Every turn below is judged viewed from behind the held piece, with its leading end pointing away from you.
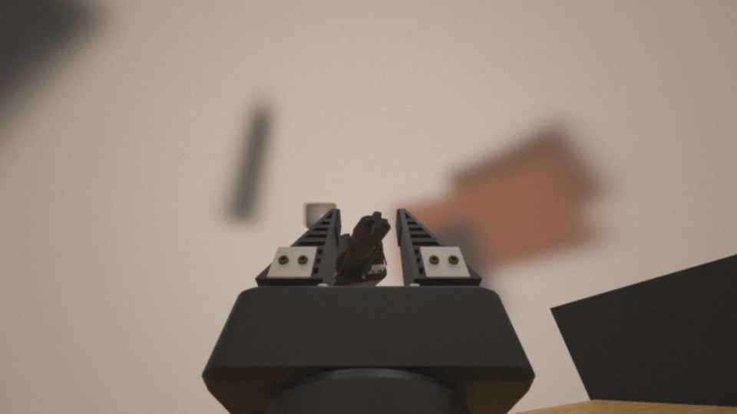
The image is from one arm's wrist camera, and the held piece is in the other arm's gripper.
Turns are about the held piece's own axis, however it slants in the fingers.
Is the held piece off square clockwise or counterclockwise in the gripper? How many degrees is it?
counterclockwise, 17°
